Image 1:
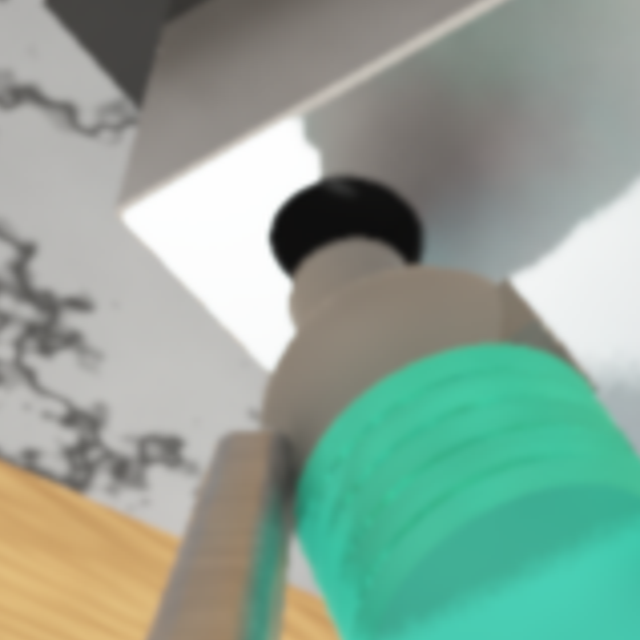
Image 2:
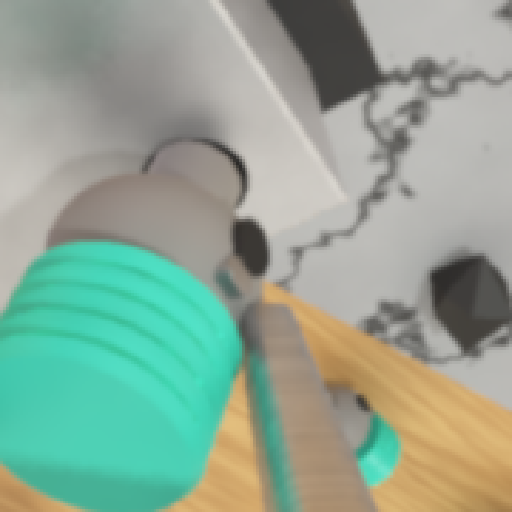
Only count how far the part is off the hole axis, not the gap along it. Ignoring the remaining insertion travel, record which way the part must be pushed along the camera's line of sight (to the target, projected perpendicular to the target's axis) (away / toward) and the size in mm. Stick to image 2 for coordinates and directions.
Away, 3 mm

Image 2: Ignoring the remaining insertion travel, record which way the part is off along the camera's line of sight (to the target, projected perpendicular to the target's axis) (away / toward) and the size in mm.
Toward, 3 mm

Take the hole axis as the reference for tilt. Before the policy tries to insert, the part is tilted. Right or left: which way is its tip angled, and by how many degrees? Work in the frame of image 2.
Right, 21 degrees
